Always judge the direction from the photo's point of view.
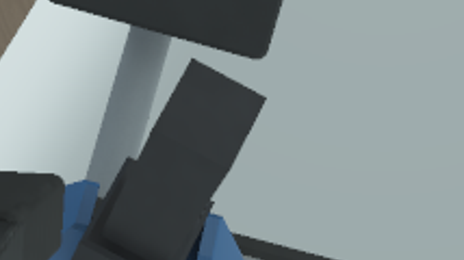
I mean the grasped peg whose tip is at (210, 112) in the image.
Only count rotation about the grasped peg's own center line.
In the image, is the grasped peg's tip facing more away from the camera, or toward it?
toward

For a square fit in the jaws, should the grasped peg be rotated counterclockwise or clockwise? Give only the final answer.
counterclockwise
